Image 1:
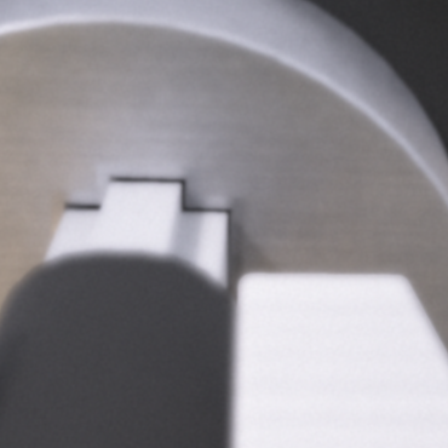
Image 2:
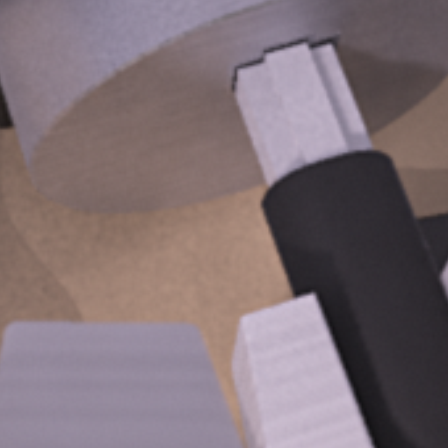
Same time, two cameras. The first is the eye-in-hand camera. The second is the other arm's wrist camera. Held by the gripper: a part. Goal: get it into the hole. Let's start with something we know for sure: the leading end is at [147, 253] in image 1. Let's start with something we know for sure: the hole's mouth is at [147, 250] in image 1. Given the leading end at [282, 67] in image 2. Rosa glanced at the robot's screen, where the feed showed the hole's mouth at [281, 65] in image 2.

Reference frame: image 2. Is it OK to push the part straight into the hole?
Yes. It's lined up and straight, so guide it straight in.
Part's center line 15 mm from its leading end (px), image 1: [123, 351]
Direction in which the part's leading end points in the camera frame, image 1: [0.04, -0.30, 0.95]
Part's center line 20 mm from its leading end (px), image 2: [339, 218]
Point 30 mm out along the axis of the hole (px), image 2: [372, 296]
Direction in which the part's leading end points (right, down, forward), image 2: [-0.29, -0.87, 0.41]
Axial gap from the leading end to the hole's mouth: 0.03 cm
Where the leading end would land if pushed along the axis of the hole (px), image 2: [281, 65]
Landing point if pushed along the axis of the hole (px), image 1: [147, 251]
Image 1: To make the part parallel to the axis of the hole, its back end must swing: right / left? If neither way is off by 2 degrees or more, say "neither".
neither
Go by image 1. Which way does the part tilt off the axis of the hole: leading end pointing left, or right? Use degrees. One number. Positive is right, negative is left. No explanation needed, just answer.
1
